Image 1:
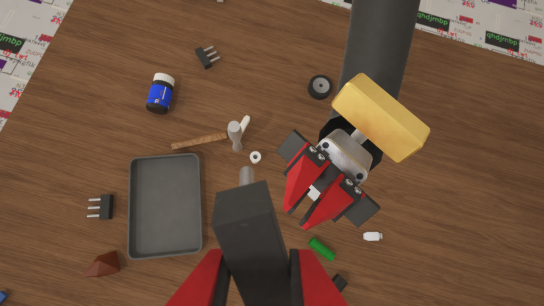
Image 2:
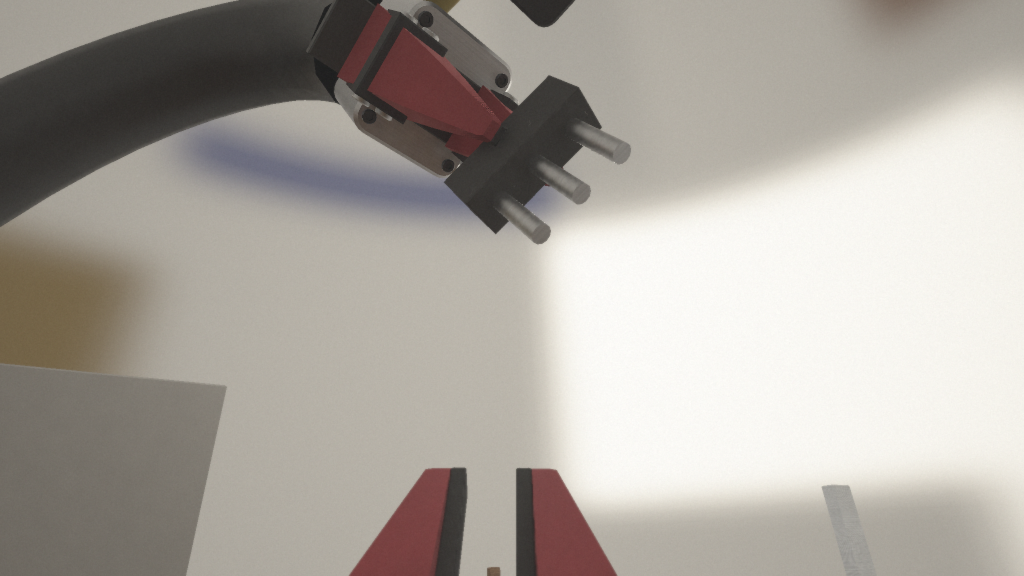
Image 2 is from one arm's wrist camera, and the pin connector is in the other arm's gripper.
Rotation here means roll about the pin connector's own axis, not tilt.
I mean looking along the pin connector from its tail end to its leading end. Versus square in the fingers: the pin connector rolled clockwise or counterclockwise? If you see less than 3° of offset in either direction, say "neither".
Counterclockwise

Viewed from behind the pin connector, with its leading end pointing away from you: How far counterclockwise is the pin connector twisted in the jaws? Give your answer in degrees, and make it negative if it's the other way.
13.8
